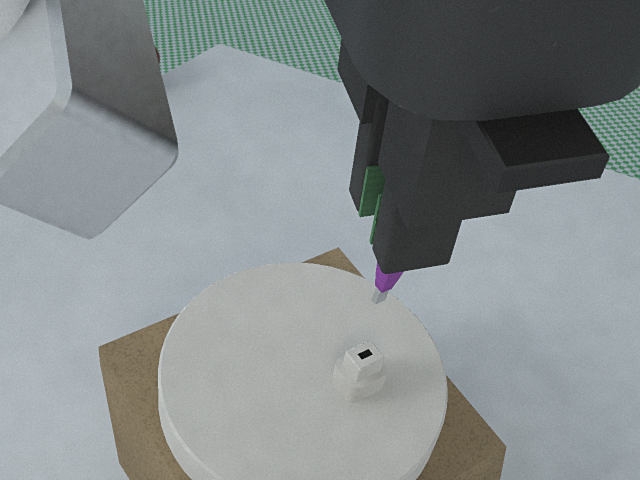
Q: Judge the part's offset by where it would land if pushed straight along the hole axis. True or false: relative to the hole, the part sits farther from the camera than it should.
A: True
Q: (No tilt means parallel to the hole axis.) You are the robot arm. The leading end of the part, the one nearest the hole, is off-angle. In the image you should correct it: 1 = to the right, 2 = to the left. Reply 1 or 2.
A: 1
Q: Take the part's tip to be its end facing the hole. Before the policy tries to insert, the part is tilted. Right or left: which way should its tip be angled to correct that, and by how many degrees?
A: Right, 4 degrees
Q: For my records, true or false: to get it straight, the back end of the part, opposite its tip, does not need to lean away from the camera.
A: True
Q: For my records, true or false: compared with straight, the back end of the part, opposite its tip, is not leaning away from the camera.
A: False
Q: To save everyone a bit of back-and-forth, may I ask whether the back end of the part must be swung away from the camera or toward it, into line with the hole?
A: Toward
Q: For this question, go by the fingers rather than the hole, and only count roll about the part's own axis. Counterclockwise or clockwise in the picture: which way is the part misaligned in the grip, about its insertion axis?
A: counterclockwise
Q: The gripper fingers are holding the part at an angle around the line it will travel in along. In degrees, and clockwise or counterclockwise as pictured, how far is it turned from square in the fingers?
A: 19 degrees, counterclockwise
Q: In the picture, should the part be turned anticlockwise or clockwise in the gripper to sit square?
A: clockwise
